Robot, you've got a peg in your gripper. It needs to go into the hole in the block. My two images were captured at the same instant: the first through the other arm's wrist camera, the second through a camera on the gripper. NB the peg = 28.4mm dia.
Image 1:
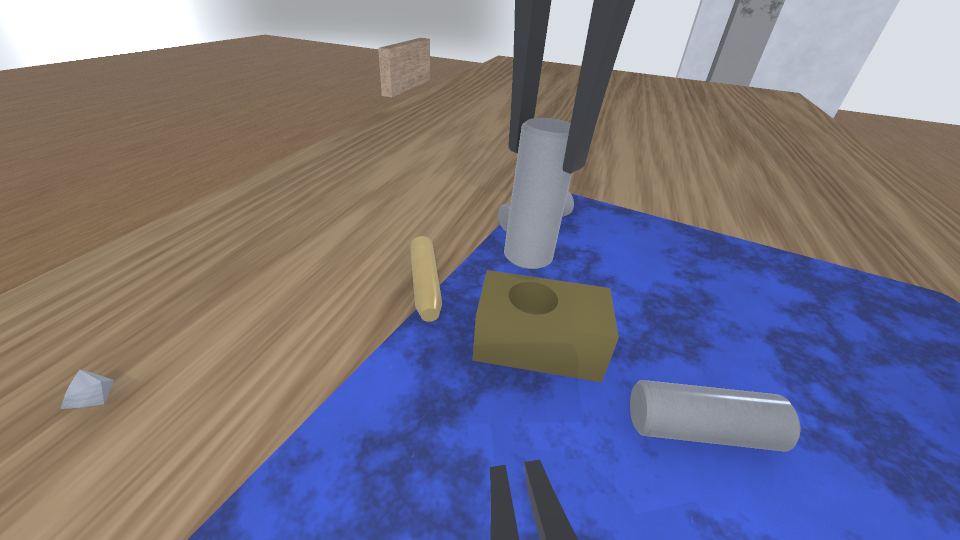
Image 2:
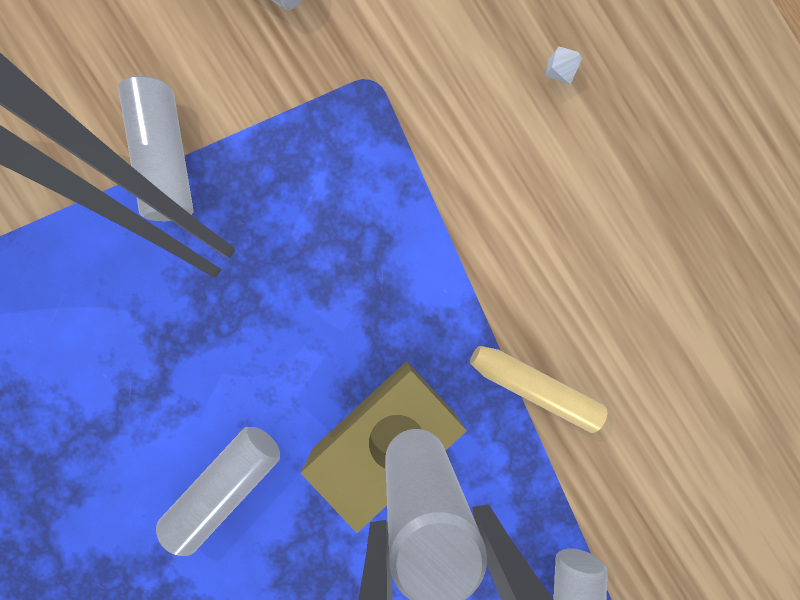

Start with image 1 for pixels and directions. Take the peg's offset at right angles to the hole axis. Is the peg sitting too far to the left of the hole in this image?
Yes

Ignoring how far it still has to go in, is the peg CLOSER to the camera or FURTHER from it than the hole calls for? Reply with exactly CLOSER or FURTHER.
FURTHER

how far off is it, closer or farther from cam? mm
farther, 3.1 mm

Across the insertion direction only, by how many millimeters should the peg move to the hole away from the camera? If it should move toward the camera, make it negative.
-3.1 mm

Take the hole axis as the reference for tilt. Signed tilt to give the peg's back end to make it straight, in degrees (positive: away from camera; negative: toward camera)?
-2°

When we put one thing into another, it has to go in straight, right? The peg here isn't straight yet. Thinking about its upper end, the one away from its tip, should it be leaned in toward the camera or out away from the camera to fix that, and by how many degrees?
In toward the camera, 2 degrees.
